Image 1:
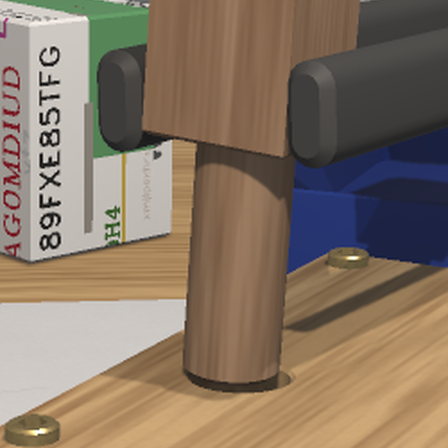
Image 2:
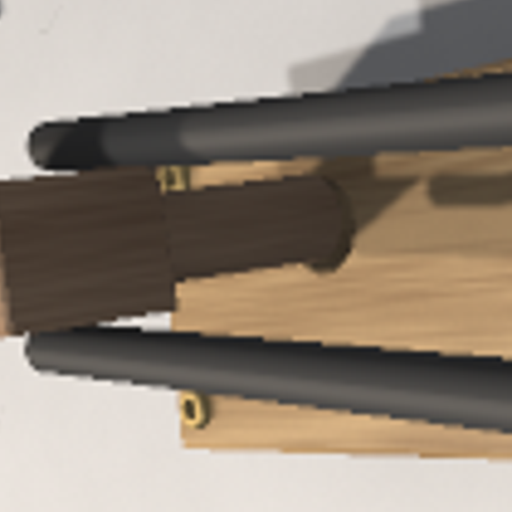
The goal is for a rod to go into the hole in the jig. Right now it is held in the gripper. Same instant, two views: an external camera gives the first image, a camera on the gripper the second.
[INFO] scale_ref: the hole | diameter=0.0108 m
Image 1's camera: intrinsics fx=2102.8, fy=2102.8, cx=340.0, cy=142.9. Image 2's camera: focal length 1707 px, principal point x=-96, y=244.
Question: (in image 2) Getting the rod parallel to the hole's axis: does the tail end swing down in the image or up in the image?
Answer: Up

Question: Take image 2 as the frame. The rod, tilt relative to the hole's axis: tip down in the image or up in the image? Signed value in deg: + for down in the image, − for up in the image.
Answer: -4.0

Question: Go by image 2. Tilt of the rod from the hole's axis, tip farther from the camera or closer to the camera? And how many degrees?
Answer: 1.0° closer

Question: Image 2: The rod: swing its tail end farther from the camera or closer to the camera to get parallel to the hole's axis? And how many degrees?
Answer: 1.0° closer

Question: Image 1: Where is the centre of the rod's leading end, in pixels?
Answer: x=230, y=370

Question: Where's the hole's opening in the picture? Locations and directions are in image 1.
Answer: x=241, y=375

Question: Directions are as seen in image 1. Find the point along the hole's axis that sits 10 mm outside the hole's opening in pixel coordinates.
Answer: x=242, y=285

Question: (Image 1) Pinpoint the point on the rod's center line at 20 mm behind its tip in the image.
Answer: x=243, y=191

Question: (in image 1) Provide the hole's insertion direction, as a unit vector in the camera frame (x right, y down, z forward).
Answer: [-0.03, 0.98, 0.20]

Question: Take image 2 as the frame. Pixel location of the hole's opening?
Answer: x=321, y=226

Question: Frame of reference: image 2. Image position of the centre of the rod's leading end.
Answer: x=315, y=217

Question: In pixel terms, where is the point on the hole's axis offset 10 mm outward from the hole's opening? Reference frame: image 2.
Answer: x=253, y=229

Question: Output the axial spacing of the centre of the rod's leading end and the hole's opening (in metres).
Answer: 0.0005

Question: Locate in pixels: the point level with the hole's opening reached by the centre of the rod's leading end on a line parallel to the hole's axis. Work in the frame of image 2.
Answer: x=319, y=217

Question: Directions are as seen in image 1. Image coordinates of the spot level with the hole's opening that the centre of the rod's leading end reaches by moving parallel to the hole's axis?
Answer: x=230, y=374
